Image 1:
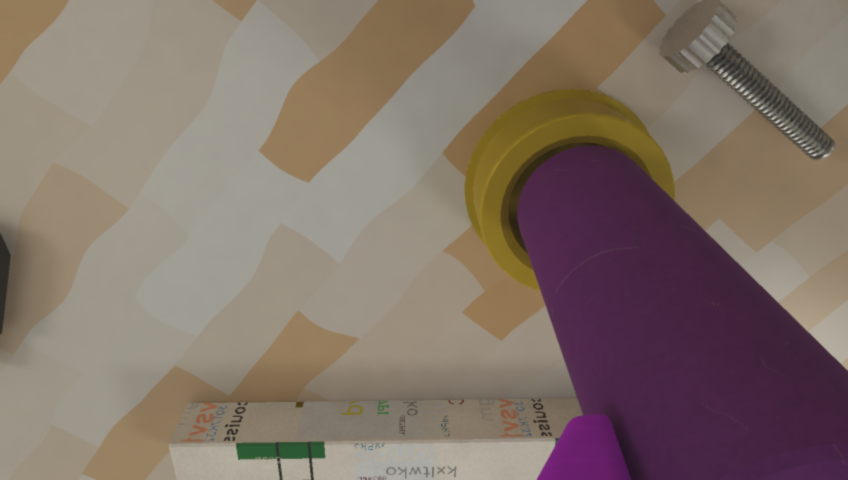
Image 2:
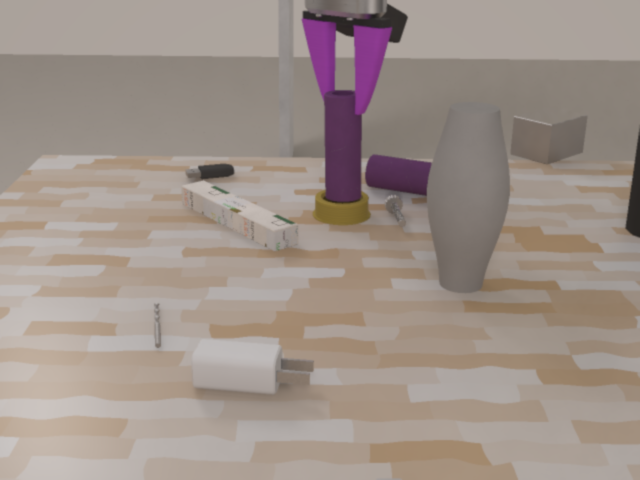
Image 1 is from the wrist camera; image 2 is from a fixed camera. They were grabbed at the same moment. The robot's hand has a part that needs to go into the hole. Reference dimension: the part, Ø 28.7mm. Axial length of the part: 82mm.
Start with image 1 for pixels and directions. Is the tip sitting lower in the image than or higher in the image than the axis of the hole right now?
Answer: higher
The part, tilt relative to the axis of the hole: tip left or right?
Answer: right
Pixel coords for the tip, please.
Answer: (583, 209)
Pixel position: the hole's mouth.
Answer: (577, 211)
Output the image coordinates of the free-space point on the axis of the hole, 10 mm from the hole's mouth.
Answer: (590, 230)
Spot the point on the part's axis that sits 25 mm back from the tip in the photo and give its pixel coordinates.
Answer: (617, 264)
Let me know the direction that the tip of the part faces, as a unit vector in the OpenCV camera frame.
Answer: [0.00, -0.43, 0.90]
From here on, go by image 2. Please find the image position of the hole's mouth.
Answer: (341, 196)
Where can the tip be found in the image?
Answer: (343, 195)
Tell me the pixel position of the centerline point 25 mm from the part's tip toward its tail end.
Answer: (343, 165)
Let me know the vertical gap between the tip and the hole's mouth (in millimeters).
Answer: 0.6
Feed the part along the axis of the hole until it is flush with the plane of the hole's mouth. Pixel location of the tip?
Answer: (343, 196)
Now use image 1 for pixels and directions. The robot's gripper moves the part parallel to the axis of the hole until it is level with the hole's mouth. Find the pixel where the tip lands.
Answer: (582, 208)
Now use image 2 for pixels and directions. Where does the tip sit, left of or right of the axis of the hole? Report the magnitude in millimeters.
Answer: 1.2 mm right
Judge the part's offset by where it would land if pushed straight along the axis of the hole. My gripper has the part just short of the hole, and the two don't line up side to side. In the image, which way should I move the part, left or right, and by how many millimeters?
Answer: Left, 1.2 mm
